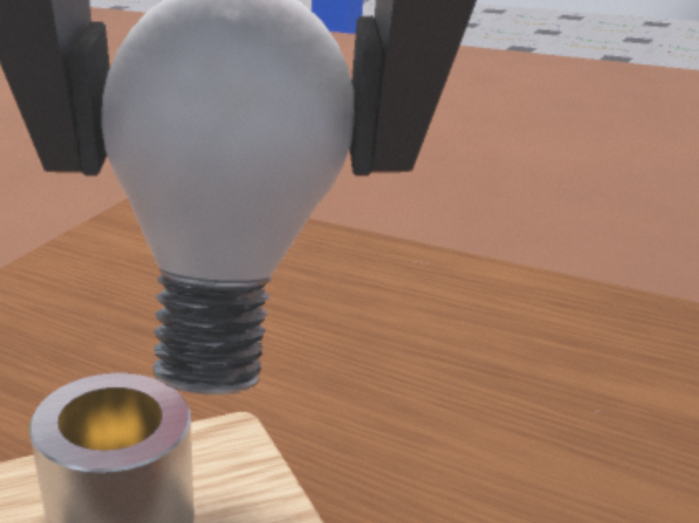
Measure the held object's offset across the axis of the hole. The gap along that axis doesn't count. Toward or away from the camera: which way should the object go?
Away from the camera

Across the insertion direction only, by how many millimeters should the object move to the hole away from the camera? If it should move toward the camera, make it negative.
+7 mm

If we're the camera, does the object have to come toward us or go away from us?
away from us

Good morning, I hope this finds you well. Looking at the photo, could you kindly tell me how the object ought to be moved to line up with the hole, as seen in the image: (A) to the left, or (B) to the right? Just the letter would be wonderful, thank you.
A

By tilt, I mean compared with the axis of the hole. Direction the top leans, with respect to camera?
Away from the camera.

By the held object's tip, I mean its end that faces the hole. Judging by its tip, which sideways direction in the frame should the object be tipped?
Right

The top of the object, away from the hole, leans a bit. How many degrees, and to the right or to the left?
7° to the right
